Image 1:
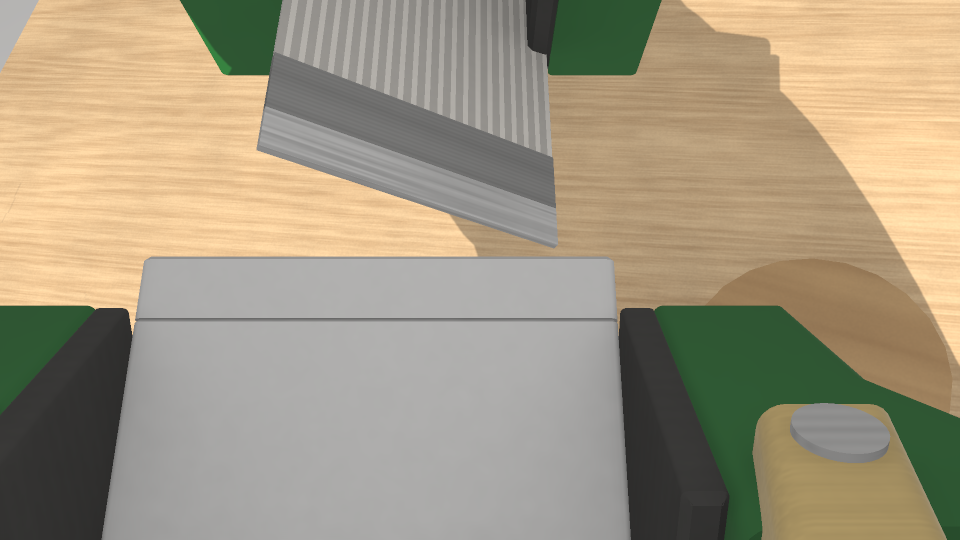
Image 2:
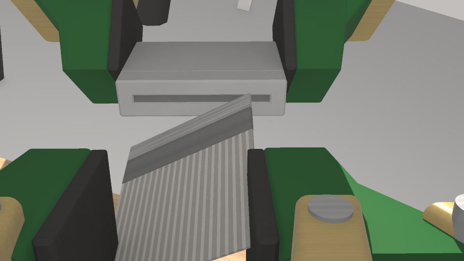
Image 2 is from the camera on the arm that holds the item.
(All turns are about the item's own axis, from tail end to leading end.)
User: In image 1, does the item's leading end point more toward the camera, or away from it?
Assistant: toward
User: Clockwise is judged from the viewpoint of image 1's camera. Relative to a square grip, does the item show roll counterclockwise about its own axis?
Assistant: no
